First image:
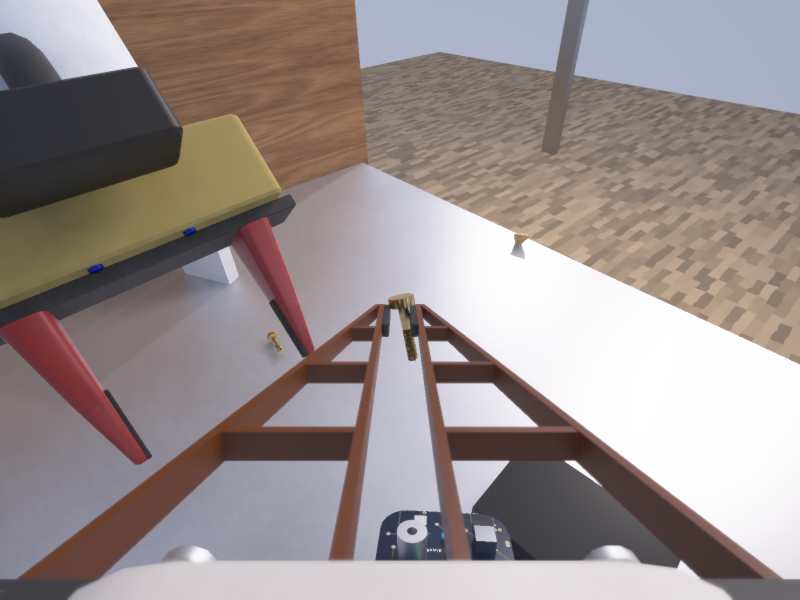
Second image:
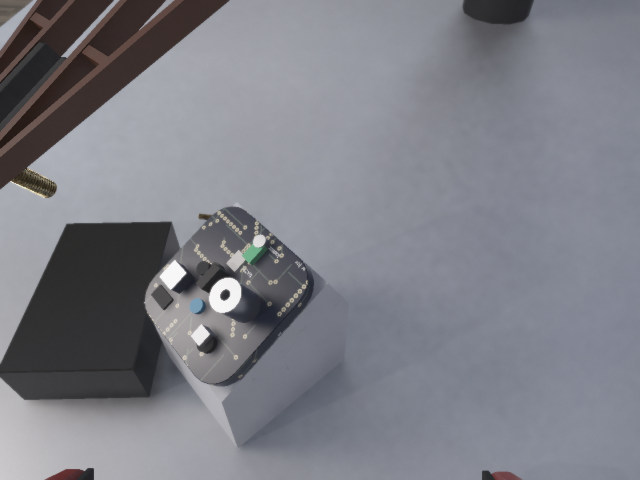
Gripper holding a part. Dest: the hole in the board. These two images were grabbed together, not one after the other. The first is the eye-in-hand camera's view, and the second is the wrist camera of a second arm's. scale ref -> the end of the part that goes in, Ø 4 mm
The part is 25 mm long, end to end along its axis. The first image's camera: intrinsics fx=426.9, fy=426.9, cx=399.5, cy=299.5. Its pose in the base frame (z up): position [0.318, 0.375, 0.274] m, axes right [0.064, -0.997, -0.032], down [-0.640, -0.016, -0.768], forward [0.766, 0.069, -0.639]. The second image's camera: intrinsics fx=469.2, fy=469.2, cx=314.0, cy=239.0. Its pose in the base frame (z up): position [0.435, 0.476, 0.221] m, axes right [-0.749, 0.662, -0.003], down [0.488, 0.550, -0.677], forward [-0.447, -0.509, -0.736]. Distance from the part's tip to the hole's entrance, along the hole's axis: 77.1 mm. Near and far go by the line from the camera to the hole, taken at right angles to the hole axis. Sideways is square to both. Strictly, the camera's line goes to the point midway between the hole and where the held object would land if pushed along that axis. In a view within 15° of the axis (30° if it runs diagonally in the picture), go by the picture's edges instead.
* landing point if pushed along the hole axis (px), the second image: (227, 292)
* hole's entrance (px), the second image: (225, 294)
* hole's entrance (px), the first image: (412, 531)
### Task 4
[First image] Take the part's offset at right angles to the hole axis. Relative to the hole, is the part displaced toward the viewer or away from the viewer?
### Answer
Toward the viewer
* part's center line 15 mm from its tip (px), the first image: (405, 321)
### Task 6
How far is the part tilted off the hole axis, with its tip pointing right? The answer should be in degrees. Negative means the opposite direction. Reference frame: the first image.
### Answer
11
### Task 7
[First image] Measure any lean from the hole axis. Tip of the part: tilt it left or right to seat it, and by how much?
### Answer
Left by 11°
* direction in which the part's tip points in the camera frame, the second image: [0.21, 0.27, 0.94]
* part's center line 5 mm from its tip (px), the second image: (31, 181)
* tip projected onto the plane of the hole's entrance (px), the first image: (412, 533)
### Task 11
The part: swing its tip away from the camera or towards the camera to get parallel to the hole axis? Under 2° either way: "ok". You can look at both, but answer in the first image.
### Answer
ok
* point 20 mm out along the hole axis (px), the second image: (193, 277)
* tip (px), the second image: (49, 189)
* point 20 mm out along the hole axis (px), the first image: (412, 489)
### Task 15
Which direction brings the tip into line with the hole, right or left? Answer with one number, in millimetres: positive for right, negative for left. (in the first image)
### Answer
0.0
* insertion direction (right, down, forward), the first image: [0.00, 0.97, 0.23]
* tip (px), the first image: (413, 359)
